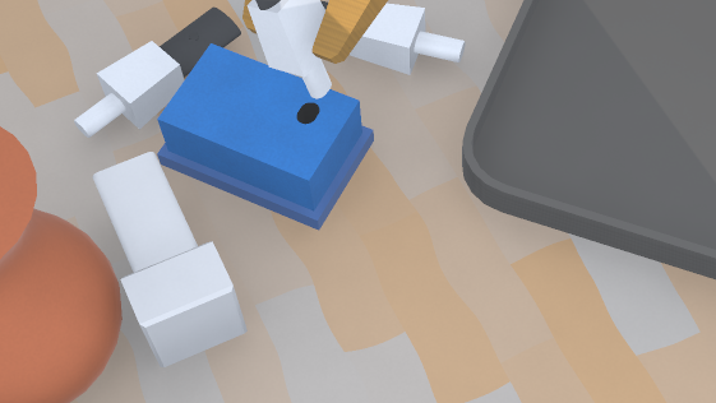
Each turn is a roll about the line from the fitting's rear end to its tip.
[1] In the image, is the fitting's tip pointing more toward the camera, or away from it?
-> away
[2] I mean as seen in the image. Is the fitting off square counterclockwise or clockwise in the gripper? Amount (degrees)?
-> clockwise, 7°
